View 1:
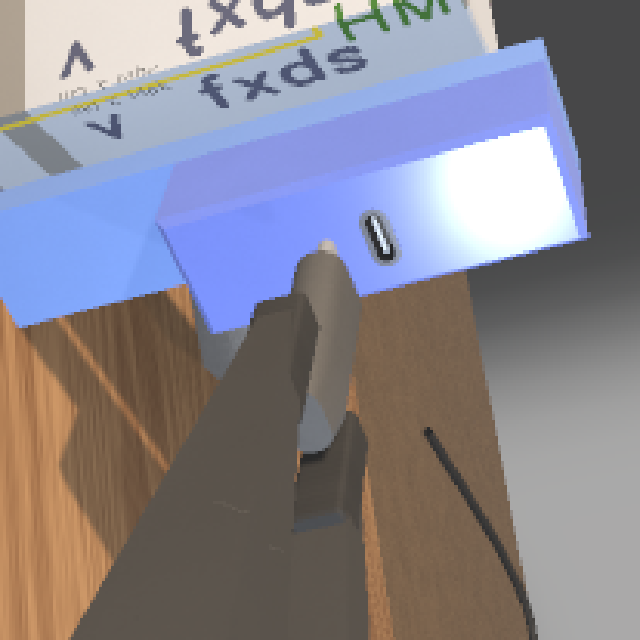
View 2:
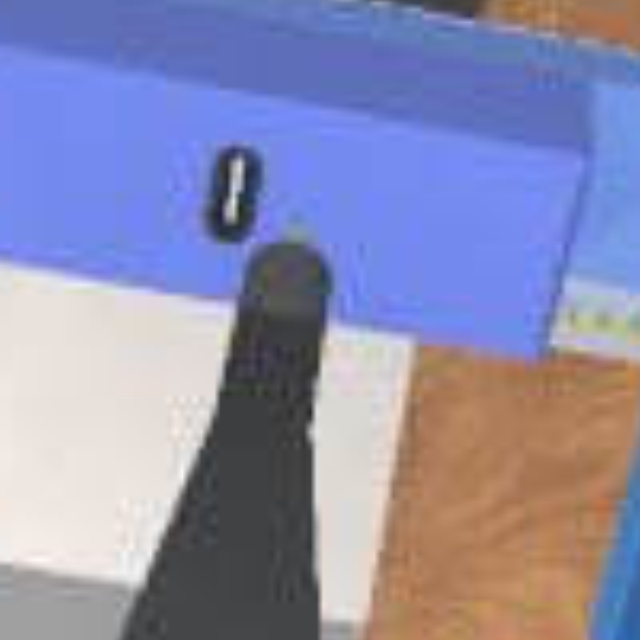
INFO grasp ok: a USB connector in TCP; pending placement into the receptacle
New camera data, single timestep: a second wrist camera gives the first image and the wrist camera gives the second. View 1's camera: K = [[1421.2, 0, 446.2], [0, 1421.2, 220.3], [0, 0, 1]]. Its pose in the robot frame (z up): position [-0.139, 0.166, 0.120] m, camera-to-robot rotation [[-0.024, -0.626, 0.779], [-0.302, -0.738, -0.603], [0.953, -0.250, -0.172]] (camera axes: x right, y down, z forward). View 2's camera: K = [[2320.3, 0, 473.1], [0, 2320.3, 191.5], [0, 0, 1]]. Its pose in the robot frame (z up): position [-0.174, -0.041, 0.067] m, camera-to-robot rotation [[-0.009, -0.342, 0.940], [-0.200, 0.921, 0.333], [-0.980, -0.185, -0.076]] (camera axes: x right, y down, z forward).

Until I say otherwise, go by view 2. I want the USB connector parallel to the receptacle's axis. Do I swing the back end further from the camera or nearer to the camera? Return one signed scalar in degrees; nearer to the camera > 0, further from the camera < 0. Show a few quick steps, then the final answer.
If it were straight, the USB connector would be seen about 29° from end-on
It's seen about 32° from end-on
Its back end leans 32 - 29 = 3° further from the camera, so its leading end points nearer to the camera
=> 3

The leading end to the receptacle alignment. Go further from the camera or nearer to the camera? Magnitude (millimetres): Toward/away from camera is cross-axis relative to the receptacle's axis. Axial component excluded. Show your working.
View 2: leading end at (290, 259), receptacle at (233, 195)
View 1: leading end at (333, 262), receptacle at (380, 238)
Let g be the gap along the axis, d the offset away from view 2's camera, and s the offset to the right in view 2
s ≈ 6.4 mm
In view 2 it looks 4.5 mm out along the axis: 0.47 g + 0.88 d - 0.03 s = 4.5
In view 1 it looks 4.3 mm out along the axis: 0.54 g - 0.78 d + 0.32 s = 4.3
Solving: g = 6.7 mm, d = 1.8 mm
=> 1.8 mm nearer
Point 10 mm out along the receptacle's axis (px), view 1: (376, 274)
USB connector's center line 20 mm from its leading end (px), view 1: (319, 337)
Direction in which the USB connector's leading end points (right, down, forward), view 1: [0.03, -0.49, 0.87]
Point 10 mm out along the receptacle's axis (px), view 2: (221, 246)
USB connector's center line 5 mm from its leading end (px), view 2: (285, 288)
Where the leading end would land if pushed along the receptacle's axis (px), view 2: (297, 225)
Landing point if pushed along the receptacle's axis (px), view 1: (337, 238)

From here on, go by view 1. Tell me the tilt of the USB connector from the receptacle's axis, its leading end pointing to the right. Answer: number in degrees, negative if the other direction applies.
1

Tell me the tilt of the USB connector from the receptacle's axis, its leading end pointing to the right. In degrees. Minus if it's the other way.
1
